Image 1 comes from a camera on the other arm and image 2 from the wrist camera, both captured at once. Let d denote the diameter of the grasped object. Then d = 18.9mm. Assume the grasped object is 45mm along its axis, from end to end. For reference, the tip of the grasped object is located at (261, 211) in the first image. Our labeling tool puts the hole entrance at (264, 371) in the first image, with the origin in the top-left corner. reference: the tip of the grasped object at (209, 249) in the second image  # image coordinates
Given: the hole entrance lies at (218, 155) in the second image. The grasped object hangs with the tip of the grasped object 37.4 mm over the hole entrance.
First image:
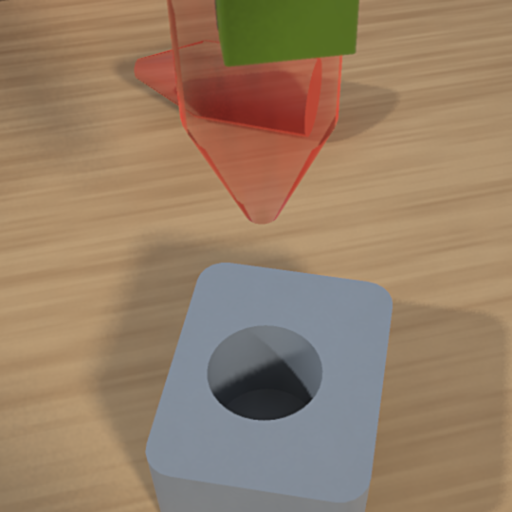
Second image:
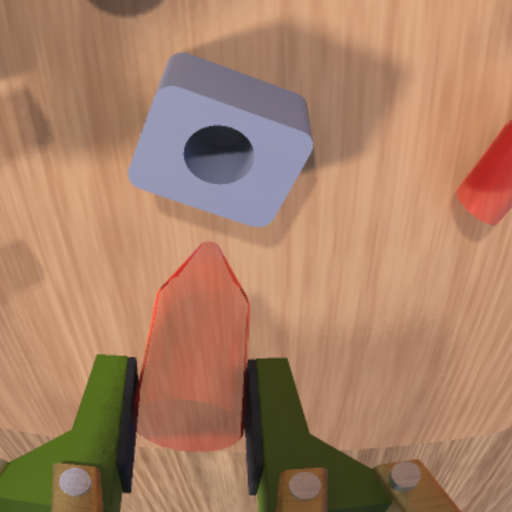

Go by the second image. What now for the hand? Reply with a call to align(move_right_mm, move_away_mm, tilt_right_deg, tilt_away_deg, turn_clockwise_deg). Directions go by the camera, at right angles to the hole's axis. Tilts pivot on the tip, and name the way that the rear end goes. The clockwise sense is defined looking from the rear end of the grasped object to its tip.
align(-0.3, -0.2, 0, 0, 0)

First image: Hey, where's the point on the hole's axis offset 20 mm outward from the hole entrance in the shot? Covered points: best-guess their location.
(263, 295)

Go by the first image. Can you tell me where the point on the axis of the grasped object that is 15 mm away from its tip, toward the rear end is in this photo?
(259, 122)

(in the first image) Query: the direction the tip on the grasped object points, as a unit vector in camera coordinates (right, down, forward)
[-0.02, 0.60, 0.80]

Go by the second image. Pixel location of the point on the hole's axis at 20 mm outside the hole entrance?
(213, 200)

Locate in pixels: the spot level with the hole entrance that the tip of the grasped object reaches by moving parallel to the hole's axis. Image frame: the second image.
(220, 156)

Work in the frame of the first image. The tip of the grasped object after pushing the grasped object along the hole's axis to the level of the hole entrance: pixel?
(265, 369)

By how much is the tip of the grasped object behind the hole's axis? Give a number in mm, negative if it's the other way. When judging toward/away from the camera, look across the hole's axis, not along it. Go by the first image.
0
